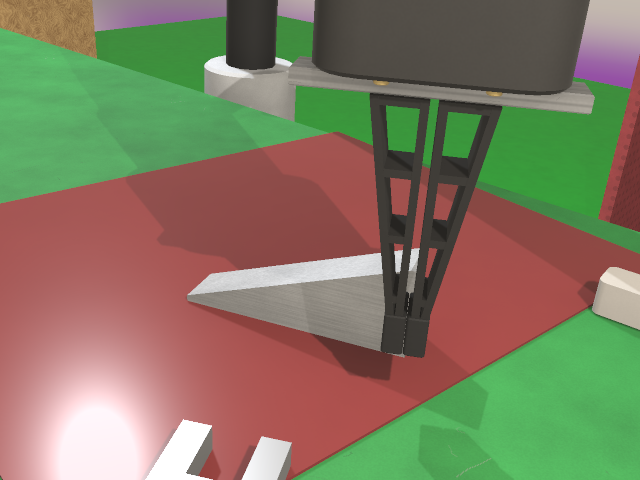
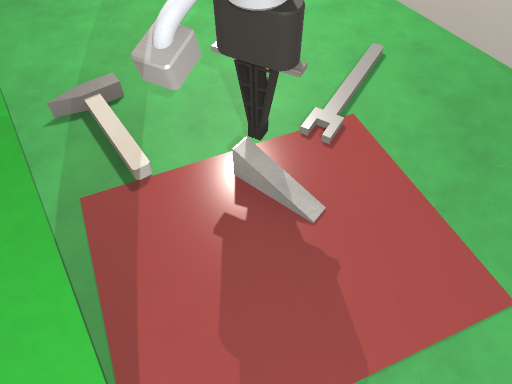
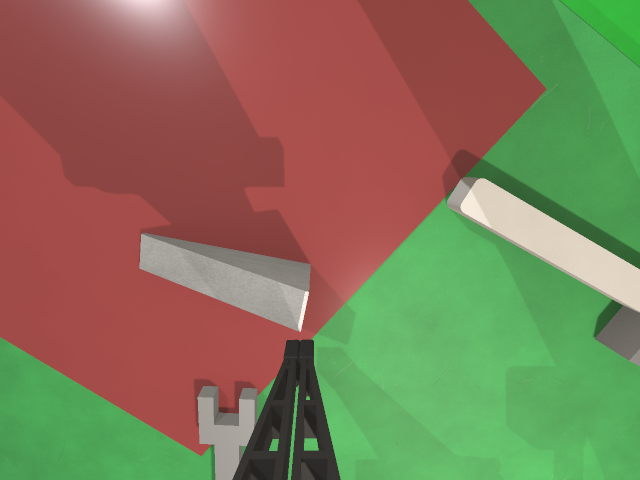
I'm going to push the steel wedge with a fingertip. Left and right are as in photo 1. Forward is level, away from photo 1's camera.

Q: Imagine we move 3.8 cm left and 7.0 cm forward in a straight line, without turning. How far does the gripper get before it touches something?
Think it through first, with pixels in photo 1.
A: Path of the gripper's tip: (403, 340) to (306, 251)
Height above the table: 2.6 cm to 2.6 cm
After 2.2 cm, a finger hits the steel wedge at (396, 272).
Answer: About 2.2 cm
